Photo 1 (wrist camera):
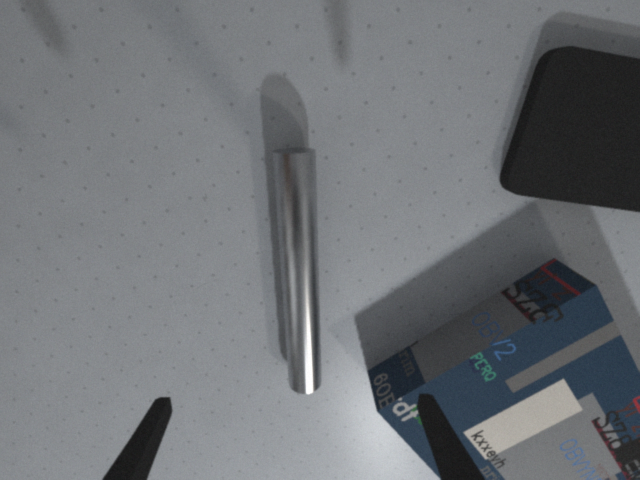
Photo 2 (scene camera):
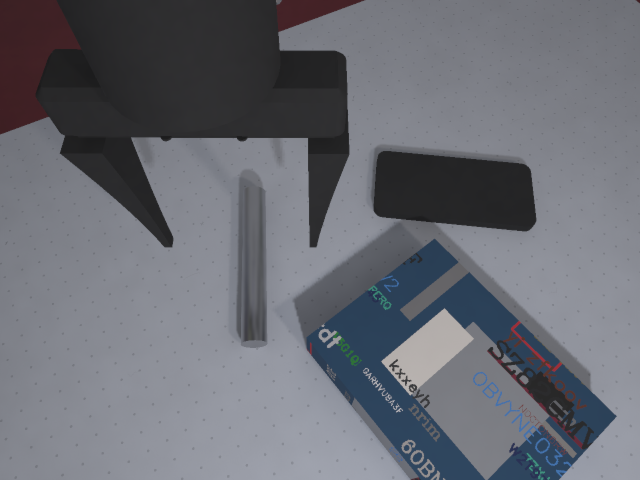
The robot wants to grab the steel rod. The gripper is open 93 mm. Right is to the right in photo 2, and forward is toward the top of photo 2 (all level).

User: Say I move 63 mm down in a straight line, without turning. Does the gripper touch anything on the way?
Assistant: No.
